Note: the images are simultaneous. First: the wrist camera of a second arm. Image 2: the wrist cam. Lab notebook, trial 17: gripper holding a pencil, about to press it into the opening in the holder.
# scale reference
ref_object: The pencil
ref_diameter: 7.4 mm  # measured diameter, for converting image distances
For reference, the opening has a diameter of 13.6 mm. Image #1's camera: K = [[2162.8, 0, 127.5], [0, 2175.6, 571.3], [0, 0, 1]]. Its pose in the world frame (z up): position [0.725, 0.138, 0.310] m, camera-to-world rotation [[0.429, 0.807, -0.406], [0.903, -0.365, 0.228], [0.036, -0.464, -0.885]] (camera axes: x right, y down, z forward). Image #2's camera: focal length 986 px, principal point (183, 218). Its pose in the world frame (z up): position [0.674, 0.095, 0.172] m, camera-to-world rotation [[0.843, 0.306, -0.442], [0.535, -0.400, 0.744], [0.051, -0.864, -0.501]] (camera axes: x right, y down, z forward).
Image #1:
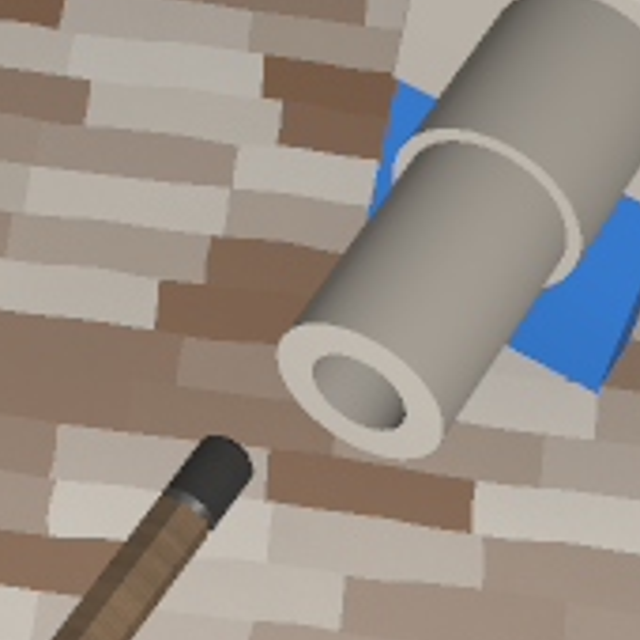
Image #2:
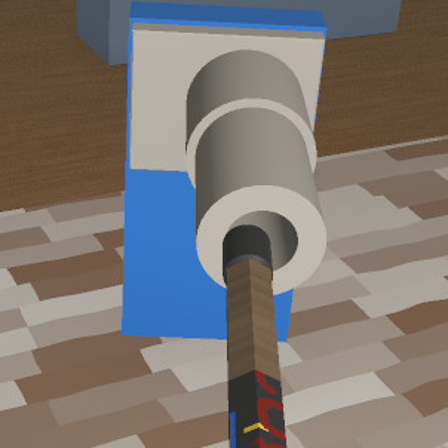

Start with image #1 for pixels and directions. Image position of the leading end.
(231, 452)

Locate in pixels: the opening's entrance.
(358, 393)

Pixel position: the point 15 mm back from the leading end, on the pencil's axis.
(161, 546)

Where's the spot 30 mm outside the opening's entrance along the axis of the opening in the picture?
(237, 567)

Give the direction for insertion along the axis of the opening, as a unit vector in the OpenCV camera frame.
[0.54, -0.74, 0.41]

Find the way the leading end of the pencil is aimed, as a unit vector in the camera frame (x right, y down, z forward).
[0.55, -0.73, 0.39]

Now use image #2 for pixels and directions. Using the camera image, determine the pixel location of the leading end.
(246, 241)

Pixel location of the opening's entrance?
(261, 242)

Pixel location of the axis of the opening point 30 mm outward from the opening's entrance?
(273, 341)

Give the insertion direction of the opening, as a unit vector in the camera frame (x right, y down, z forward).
[0.00, -0.50, 0.87]

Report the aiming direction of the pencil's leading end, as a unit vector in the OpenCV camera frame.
[0.03, -0.51, 0.86]

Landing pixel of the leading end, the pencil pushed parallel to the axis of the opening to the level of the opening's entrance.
(239, 167)

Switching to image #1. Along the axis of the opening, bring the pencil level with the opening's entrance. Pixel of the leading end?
(337, 304)

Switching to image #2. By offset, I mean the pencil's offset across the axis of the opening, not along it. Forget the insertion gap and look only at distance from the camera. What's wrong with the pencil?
Too close to the camera.

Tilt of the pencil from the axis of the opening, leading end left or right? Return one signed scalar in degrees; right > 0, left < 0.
1

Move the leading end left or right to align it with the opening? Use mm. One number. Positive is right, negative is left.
2.5

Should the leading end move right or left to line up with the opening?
Right

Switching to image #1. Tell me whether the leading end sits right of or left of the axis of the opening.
Left

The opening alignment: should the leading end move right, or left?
Right
